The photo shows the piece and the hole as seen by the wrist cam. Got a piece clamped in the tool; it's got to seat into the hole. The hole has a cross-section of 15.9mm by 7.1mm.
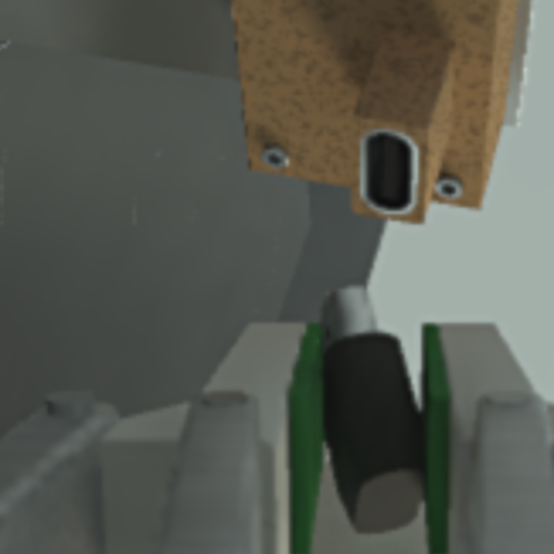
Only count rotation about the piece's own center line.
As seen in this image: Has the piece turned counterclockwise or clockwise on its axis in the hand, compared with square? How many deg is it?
clockwise, 6°
